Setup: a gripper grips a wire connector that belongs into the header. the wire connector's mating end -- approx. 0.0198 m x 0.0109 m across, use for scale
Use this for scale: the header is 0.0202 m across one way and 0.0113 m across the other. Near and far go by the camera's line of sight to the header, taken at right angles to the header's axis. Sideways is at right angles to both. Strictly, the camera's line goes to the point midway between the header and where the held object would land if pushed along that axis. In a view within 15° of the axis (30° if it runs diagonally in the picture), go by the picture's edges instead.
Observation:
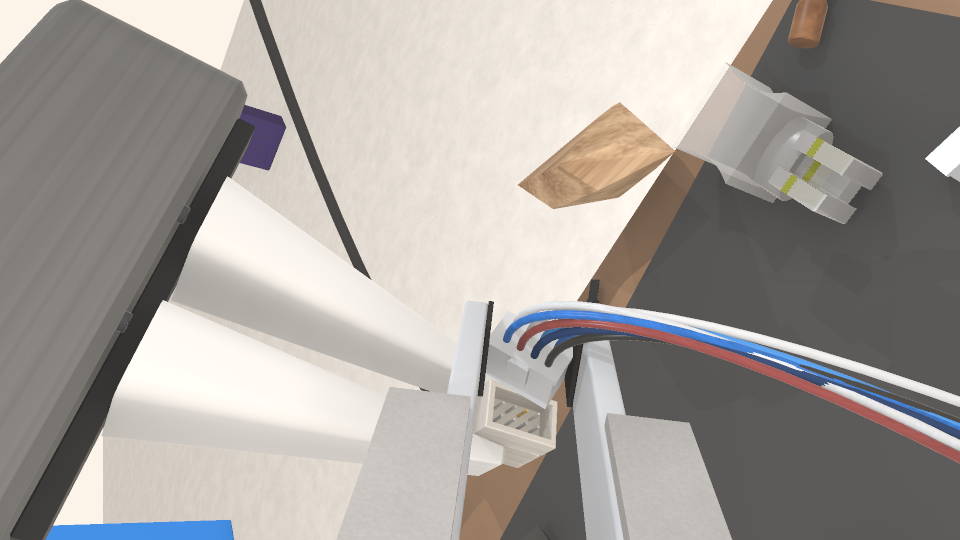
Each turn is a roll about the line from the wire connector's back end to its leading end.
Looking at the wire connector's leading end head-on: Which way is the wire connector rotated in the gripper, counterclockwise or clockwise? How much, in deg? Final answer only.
26 degrees counterclockwise
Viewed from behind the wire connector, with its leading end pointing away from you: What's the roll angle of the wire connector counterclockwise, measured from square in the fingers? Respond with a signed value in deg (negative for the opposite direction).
-26
